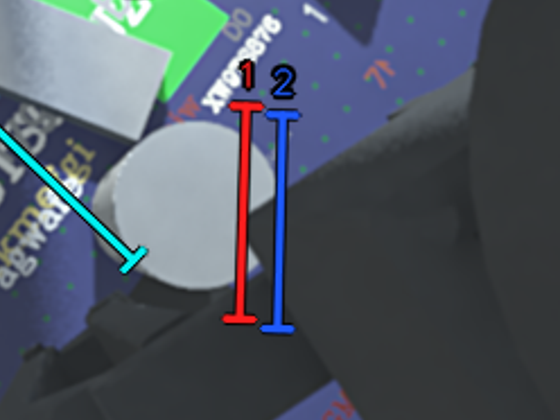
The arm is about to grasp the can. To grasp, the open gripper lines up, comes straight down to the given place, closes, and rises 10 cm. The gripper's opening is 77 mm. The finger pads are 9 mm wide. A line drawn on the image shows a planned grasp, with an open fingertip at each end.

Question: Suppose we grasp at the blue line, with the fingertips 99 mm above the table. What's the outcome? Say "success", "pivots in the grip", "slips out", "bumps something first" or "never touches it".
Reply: never touches it
